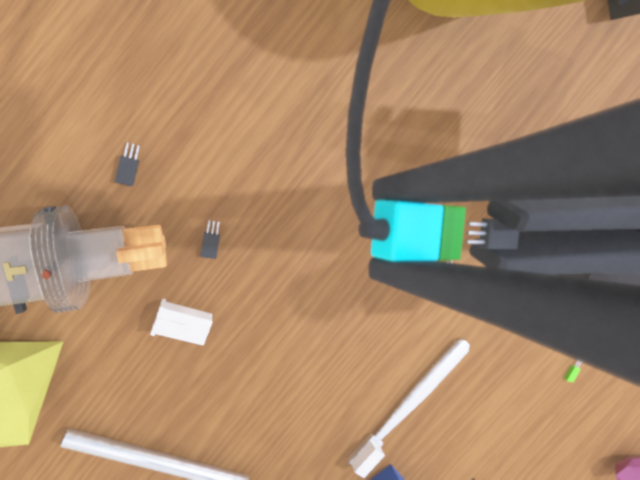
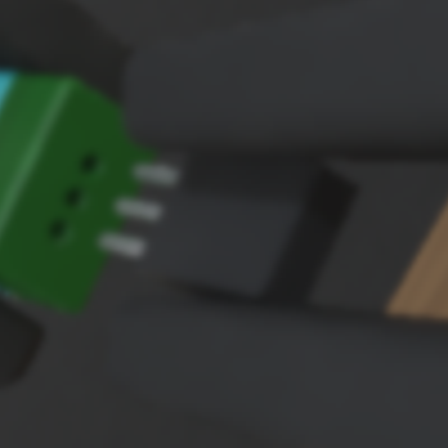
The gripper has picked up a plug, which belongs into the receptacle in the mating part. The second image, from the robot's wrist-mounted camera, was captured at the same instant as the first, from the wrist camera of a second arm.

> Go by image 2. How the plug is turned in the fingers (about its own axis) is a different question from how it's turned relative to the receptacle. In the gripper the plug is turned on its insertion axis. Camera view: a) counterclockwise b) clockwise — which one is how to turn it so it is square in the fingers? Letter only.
a
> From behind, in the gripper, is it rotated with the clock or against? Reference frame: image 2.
with
